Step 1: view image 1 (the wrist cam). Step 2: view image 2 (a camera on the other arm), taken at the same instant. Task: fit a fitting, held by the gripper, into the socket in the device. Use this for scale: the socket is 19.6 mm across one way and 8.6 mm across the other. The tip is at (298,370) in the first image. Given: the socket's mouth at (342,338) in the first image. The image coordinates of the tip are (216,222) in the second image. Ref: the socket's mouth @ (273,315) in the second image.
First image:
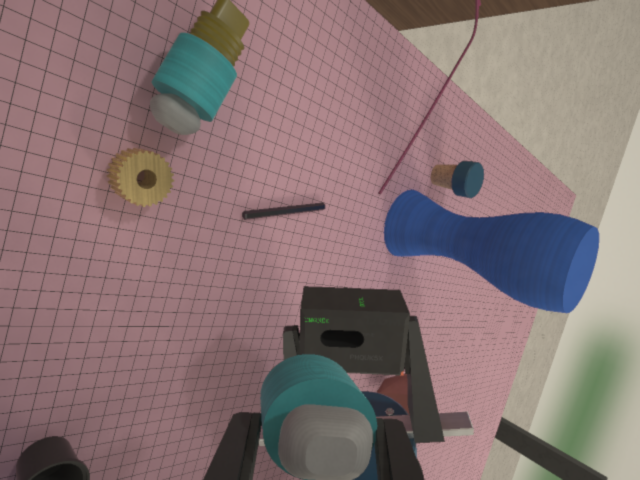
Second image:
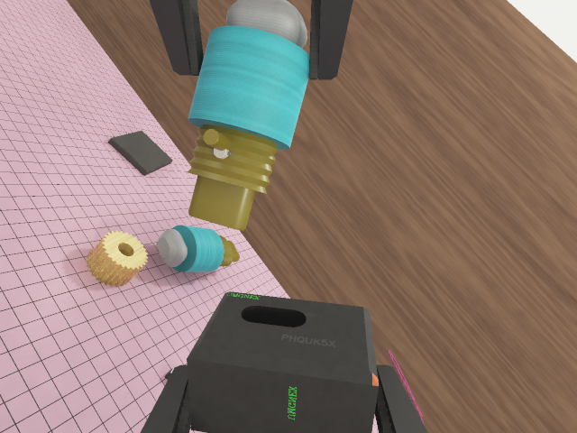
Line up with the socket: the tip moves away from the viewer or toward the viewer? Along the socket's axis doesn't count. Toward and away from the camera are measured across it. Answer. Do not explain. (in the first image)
Away

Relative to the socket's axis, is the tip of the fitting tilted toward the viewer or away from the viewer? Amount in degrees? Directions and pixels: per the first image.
19 deg away

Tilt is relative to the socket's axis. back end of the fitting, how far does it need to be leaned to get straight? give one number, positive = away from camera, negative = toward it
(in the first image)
+19°

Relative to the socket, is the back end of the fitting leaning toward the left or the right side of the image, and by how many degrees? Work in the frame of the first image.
Toward the right side, 11 degrees

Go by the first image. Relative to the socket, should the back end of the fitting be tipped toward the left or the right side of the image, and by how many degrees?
Toward the left side, 11 degrees

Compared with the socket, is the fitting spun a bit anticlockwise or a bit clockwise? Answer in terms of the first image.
clockwise

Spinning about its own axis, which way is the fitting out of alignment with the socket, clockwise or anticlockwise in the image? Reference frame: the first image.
It's out clockwise.

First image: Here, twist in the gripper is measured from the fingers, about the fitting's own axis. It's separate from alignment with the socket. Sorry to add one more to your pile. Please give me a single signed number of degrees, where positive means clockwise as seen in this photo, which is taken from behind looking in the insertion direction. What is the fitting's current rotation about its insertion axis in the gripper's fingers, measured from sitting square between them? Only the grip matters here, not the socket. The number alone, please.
6

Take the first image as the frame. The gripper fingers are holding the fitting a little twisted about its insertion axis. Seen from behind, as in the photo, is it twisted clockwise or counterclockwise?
Clockwise

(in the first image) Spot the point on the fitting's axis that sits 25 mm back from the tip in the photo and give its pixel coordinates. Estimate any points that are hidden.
(307,394)

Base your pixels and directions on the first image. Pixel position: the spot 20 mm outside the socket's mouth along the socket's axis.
(343,365)

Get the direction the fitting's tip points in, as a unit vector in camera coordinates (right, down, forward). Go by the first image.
[-0.16, 0.03, 0.99]

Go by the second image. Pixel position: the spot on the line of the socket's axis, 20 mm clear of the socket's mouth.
(275,254)

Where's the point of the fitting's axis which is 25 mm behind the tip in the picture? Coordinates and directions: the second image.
(238,136)

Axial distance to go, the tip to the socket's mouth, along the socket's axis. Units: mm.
27.3 mm

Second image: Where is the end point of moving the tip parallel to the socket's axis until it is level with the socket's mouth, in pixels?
(218,305)

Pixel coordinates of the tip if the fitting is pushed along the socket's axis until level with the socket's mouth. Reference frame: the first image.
(302,333)

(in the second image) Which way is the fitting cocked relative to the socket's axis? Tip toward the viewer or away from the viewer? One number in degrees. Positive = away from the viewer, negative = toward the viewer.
-16

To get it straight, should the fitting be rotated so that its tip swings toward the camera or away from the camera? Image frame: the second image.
Away from the camera
